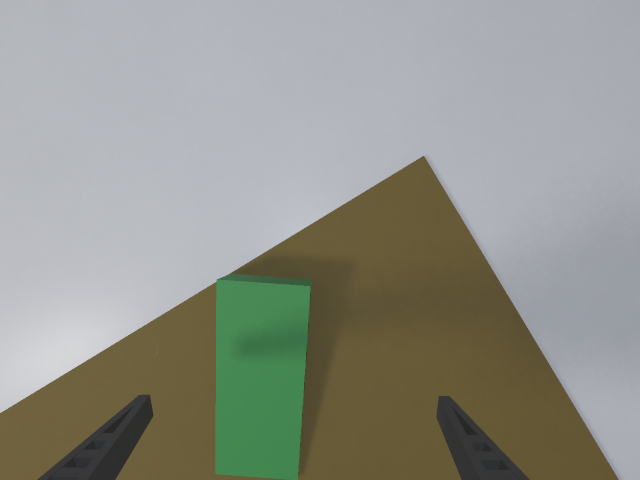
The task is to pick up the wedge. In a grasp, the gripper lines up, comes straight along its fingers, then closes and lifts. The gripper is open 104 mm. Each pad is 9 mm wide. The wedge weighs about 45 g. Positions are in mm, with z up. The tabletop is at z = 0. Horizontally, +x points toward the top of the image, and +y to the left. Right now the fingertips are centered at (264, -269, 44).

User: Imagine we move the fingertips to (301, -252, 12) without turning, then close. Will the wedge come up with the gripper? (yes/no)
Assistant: yes
